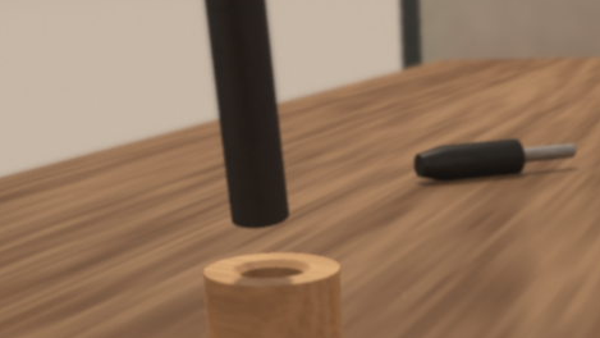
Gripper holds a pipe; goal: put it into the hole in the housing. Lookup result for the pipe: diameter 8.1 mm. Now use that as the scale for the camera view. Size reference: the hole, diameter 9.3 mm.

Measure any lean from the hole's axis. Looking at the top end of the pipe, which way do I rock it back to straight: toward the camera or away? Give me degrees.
Away from the camera, 10°
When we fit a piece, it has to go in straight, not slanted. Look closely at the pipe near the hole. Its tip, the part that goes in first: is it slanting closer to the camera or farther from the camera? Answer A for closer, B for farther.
B
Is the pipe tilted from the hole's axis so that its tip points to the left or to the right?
right
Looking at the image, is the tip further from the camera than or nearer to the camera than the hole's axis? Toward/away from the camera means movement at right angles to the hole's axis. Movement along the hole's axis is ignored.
nearer
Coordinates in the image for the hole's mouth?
(271, 268)
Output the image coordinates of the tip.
(260, 217)
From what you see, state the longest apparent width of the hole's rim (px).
65 px
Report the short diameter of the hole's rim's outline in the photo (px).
16 px
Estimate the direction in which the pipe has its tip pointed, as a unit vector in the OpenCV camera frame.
[0.12, 0.96, 0.26]
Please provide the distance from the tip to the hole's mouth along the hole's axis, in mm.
8 mm
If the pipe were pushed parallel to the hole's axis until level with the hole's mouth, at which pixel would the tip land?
(263, 273)
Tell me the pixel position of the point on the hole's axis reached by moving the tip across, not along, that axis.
(268, 212)
